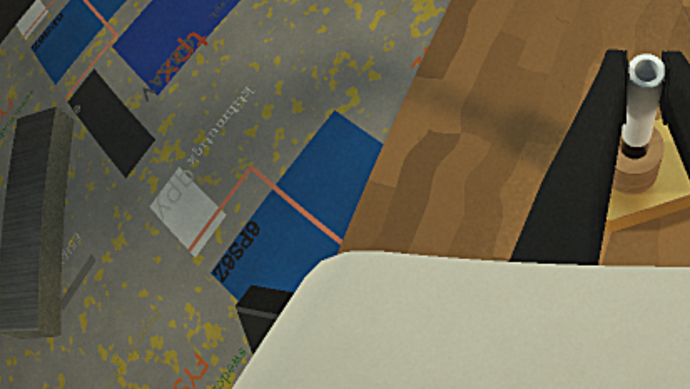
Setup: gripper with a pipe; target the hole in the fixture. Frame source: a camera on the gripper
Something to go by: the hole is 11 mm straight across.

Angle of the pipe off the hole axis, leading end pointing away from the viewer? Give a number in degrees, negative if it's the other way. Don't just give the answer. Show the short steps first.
If it were straight, the pipe would be seen about 24° from end-on
It's seen about 19° from end-on
Its top leans 24 - 19 = 5° toward the viewer, so its leading end points away from the viewer
Final answer: 5
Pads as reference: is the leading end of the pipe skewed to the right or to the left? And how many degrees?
0°
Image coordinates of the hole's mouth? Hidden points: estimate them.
(634, 146)
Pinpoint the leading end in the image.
(636, 133)
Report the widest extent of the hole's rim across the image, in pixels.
29 px
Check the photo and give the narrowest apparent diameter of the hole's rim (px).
26 px
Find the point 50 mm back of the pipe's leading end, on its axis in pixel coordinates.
(645, 76)
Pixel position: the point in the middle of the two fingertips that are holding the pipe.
(643, 77)
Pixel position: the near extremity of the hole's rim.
(632, 159)
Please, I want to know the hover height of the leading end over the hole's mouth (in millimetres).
15.4 mm
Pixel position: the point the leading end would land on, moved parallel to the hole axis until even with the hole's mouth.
(634, 149)
